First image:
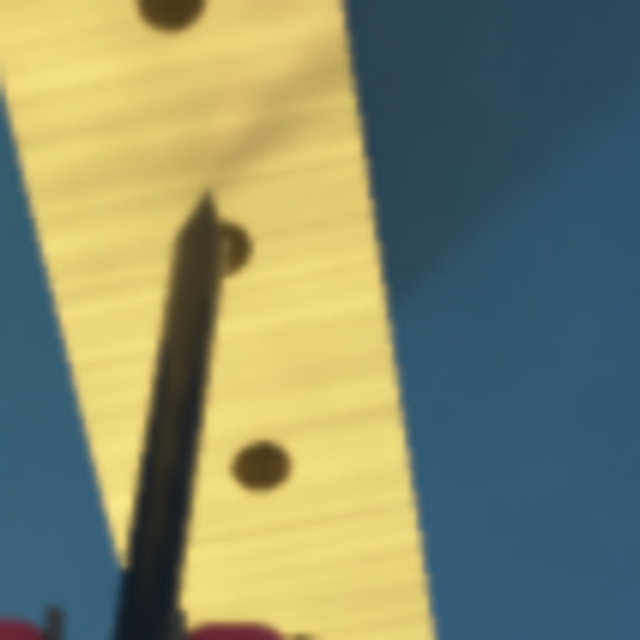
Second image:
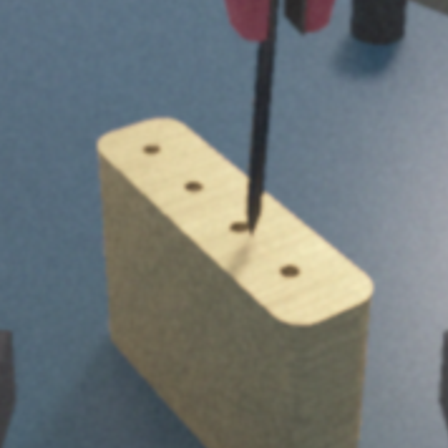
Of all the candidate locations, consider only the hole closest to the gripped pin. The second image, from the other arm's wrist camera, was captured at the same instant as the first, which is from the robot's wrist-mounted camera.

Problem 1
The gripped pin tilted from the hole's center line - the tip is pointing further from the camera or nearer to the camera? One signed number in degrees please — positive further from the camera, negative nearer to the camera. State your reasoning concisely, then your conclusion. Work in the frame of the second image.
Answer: If it were straight, the gripped pin would be seen about 54° from end-on
It's seen about 66° from end-on
Its rear end leans 66 - 54 = 12° further from the camera, so its tip points nearer to the camera
Final answer: -12
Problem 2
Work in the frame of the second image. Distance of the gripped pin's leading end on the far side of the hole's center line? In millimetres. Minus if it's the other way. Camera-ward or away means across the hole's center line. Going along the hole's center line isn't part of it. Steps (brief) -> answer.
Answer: The second image: tip at (251, 236), hole at (239, 227)
The first image: tip at (208, 194), hole at (219, 249)
Let g be the gap along the axis, d the offset away from the second image's camera, and s the offset to the right in the second image
s ≈ 2.2 mm
In the second image it looks -1.7 mm out along the axis: 0.81 g + 0.58 d = -1.7
In the first image it looks -0.3 mm across the axis (right is positive): -0.51 d - 0.86 s = -0.3
Solving: g = 0.1 mm, d = -3.1 mm
Final answer: -3.1
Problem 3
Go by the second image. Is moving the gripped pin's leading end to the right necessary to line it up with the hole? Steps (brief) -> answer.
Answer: Tip at (251, 236), hole at (239, 227)
Gap along the axis ≈ 0.2 mm
Pushed straight in, it lands at (251, 237)
Its miss has a component of 12.1 px to the right
Scale that way ≈ 5.59 px/mm
Offset = 12.1 / 5.59 = 2.2 mm
Final answer: no
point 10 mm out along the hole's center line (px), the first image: (230, 339)
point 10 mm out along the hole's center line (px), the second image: (239, 181)
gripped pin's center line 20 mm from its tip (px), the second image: (259, 130)
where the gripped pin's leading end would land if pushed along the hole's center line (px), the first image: (207, 192)
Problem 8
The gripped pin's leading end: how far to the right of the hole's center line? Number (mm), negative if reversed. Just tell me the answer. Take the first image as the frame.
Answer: -0.3
